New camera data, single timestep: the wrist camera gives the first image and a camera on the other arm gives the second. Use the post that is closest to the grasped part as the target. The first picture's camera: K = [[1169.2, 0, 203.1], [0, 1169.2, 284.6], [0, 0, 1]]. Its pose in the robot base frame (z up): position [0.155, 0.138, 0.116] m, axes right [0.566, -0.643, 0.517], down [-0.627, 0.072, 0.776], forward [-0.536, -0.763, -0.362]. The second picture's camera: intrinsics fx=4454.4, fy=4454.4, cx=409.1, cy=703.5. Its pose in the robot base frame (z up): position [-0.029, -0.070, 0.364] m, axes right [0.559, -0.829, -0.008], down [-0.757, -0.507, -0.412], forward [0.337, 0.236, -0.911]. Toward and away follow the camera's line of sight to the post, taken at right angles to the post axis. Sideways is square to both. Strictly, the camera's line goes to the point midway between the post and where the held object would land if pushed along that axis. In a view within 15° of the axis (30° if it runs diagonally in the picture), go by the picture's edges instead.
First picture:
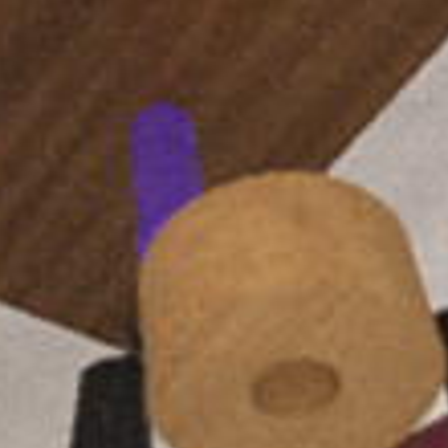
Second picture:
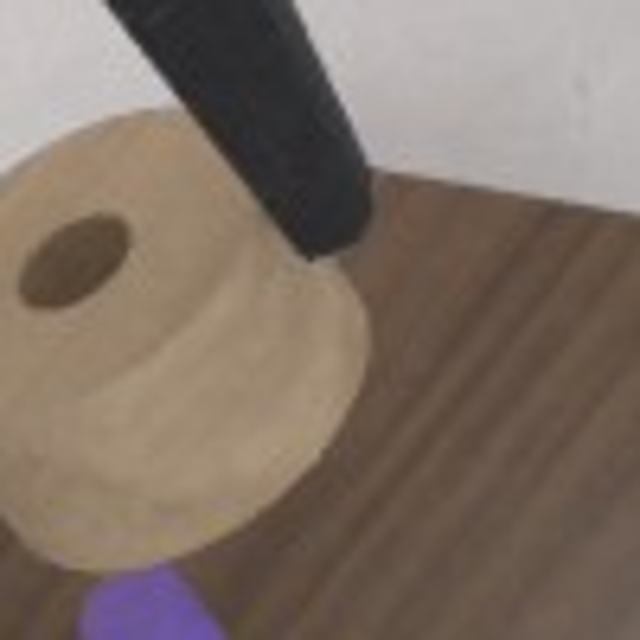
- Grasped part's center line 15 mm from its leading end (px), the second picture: (84, 276)
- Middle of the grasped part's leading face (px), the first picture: (275, 278)
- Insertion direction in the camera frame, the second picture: [0.46, 0.62, 0.64]
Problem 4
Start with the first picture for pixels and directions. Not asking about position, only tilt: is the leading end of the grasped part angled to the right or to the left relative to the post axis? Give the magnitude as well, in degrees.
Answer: 0 degrees
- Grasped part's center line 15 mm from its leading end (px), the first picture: (294, 378)
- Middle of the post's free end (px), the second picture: (127, 602)
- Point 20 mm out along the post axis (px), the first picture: (184, 372)
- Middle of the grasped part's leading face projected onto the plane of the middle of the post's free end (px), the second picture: (260, 513)
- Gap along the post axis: 11.4 mm
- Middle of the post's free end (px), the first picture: (172, 250)
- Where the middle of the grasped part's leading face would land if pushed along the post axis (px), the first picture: (263, 212)
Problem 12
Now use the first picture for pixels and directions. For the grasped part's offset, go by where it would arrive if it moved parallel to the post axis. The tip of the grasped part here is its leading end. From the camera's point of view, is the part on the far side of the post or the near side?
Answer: The near side
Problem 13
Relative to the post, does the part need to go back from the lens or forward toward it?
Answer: Back from the lens, 4.0 mm.
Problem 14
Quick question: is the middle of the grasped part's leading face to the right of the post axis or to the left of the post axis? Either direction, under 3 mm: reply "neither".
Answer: Right
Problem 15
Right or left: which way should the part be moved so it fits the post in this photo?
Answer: left
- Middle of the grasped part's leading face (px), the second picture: (186, 413)
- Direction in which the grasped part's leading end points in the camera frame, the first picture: [-0.08, -0.70, 0.71]
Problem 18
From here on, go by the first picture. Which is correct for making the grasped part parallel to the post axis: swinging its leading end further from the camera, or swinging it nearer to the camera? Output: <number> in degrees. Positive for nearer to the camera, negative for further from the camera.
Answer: 0
